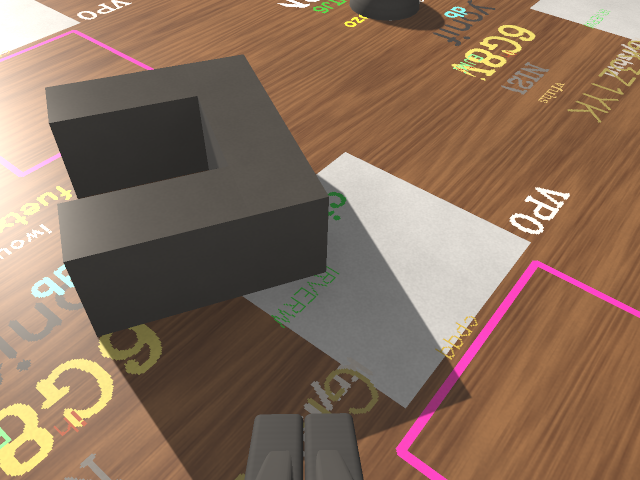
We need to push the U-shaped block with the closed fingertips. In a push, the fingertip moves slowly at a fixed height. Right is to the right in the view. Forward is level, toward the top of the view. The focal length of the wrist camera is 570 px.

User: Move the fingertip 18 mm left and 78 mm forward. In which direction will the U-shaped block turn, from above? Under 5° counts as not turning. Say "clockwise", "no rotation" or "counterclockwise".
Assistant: counterclockwise
